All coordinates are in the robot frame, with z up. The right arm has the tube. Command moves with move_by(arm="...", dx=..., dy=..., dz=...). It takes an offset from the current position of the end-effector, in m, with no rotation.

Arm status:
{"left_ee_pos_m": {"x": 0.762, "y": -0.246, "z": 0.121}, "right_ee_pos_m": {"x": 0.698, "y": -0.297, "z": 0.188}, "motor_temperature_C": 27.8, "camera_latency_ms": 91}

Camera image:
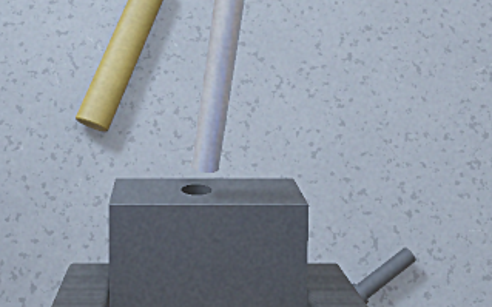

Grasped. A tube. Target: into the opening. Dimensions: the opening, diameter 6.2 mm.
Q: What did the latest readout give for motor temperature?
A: 27.8 C
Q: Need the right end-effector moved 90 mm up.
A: move_by(arm="right", dx=0.000, dy=0.000, dz=0.090)
